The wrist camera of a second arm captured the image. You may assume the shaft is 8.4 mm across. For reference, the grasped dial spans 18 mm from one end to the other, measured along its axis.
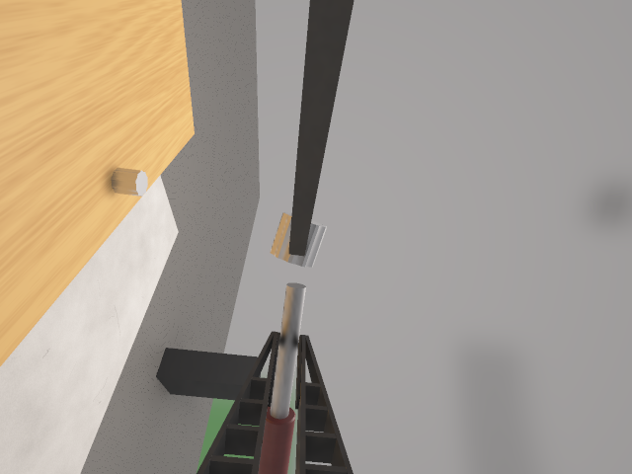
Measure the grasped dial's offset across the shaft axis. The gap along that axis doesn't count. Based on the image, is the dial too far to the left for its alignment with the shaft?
Yes
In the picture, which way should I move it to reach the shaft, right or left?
right
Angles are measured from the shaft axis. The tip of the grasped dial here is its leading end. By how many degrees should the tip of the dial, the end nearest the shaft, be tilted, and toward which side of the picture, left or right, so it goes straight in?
11° to the right
